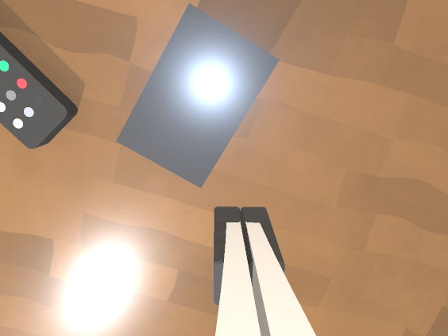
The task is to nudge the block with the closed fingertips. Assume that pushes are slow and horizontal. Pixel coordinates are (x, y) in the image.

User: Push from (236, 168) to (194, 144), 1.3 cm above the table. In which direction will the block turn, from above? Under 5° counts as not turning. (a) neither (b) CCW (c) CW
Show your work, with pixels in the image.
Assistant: In the image, it goes mostly left.
The center of mass is at (198, 97).
The push's line passes below the center of mass.
Pushing left, below the center of mass, turns it clockwise.
Answer: c
